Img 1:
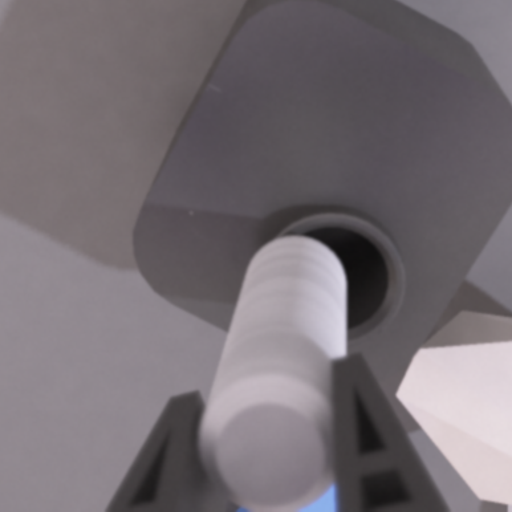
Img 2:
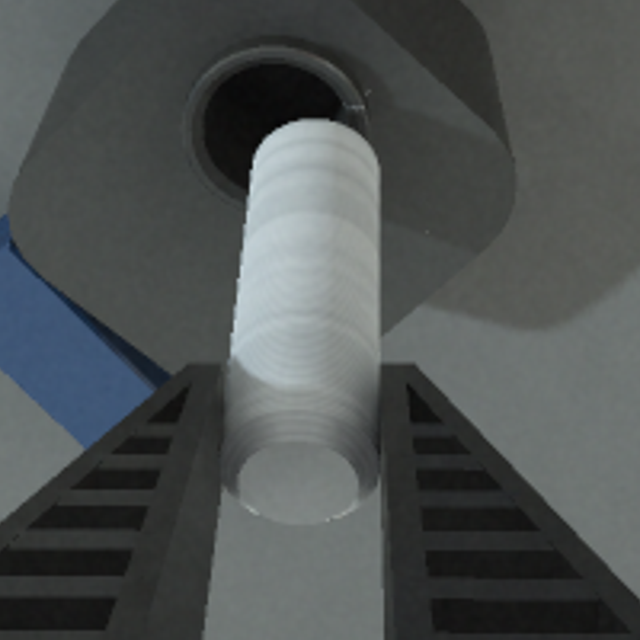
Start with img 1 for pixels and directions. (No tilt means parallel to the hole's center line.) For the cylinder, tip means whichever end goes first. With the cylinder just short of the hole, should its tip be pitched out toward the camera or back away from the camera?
Out toward the camera

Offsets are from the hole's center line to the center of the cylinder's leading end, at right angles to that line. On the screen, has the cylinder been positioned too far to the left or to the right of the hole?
It has been positioned too far to the left.

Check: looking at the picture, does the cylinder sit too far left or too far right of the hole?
Too far left

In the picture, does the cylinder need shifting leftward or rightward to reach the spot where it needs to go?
It needs shifting rightward.

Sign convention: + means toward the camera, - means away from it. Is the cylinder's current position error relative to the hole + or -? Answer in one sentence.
The error is +.

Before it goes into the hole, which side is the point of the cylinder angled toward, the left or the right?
It's angled toward the right.

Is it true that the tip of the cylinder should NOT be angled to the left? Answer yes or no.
no

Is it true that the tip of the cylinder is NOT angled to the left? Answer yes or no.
yes
